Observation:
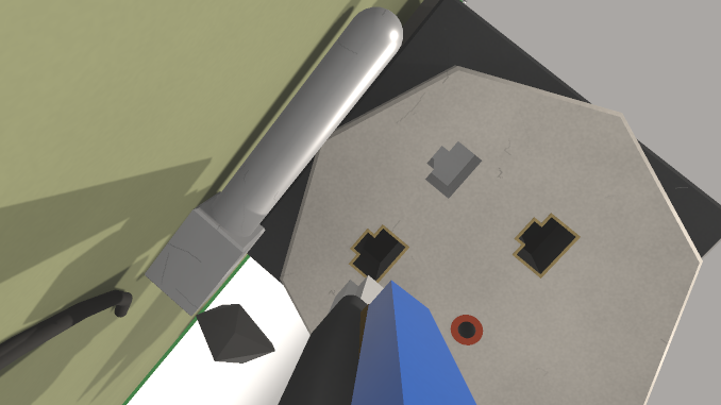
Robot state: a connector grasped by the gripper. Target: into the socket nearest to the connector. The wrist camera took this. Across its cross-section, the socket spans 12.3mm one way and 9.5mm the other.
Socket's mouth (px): (378, 255)
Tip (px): (363, 304)
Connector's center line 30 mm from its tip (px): (340, 379)
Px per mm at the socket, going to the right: 4.0
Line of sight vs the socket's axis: 19°
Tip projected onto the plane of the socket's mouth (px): (375, 265)
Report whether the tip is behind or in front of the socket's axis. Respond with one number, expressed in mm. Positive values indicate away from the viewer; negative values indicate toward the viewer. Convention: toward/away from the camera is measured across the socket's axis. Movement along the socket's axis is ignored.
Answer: 3
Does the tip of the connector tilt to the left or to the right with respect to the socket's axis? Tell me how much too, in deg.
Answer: 0°
